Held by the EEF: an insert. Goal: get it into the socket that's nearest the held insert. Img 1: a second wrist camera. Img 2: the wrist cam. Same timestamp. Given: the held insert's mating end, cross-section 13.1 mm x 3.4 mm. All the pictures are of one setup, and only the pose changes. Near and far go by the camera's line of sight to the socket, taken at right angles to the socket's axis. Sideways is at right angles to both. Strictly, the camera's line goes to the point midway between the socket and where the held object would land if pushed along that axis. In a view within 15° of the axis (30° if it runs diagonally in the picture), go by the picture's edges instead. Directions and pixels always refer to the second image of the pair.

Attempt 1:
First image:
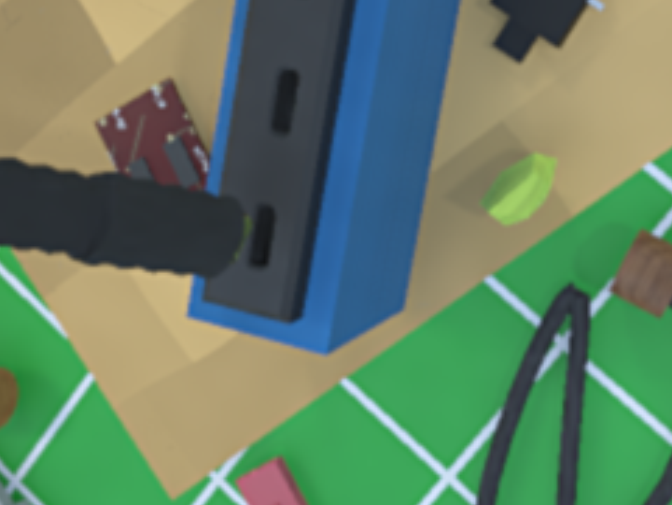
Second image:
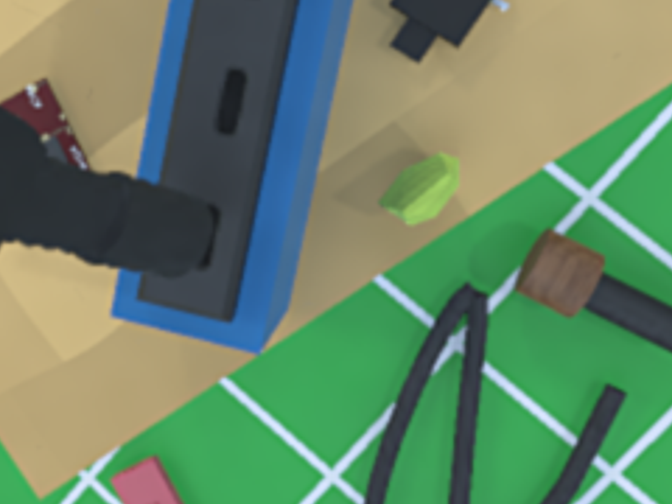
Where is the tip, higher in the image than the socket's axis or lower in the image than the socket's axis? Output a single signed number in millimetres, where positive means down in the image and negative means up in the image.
-0.5
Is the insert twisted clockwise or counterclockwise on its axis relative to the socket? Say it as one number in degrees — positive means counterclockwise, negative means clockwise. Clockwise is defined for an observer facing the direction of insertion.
-15
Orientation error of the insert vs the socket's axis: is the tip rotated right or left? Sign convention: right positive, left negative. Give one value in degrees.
+15

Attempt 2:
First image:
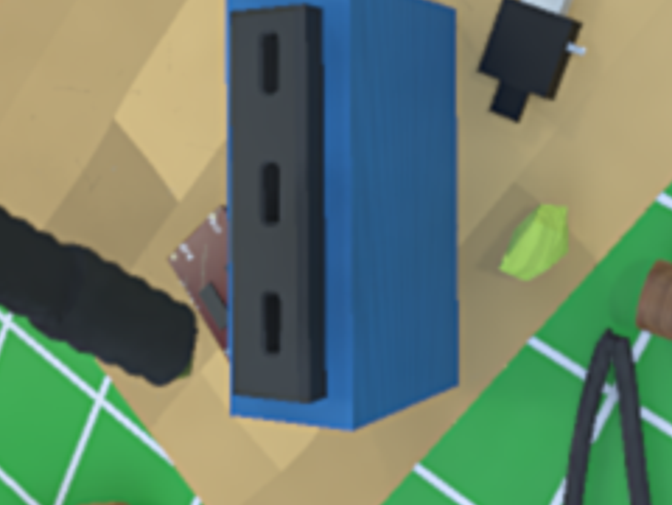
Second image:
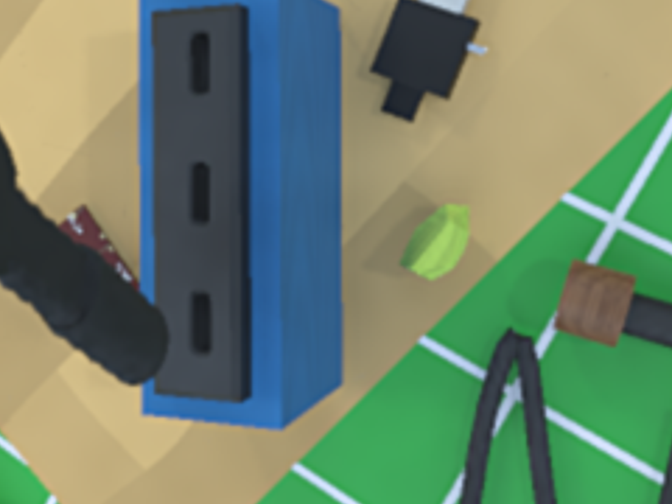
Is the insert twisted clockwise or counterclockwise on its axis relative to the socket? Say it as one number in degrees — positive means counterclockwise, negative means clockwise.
+10
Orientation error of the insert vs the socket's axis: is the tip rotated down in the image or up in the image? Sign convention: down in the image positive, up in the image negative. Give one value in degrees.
+25

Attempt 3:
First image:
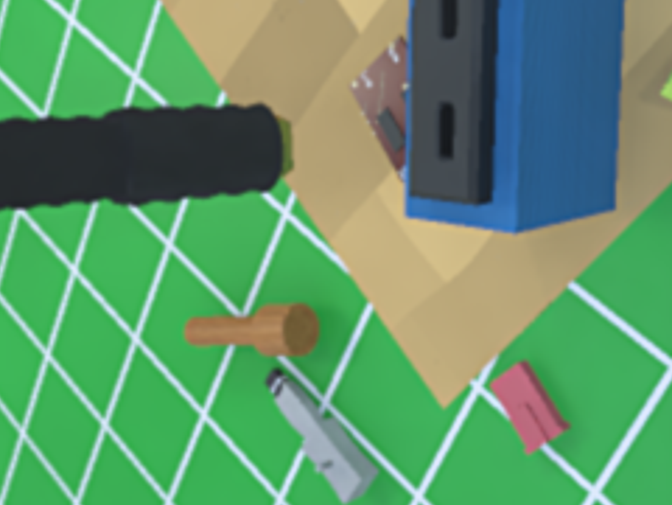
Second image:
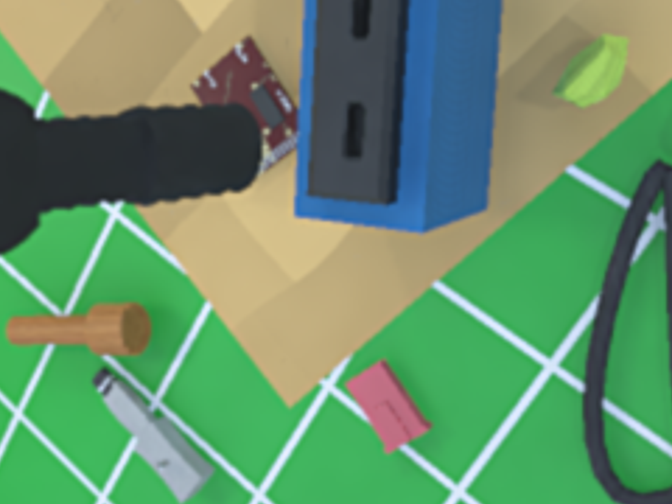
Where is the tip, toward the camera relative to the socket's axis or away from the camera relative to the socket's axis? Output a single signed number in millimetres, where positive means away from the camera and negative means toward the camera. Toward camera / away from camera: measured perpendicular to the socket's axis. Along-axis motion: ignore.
-3.2
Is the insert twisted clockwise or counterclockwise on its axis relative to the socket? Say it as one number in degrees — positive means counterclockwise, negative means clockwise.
+5
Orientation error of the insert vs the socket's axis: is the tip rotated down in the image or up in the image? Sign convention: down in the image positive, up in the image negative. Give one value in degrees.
+1
